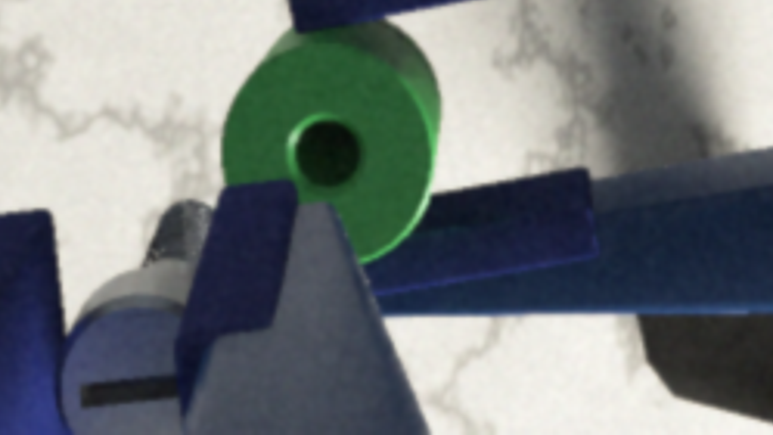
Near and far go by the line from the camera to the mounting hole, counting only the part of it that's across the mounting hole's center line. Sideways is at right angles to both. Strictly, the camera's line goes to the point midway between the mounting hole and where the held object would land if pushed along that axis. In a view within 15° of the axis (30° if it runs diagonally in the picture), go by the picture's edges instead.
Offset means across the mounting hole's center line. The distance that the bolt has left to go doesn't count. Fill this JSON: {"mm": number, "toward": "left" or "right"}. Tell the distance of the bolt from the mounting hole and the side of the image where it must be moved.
{"mm": 7.4, "toward": "right"}

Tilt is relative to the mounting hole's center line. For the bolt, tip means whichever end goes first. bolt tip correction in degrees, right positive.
5

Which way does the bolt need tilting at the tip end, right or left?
Right

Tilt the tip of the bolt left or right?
Right
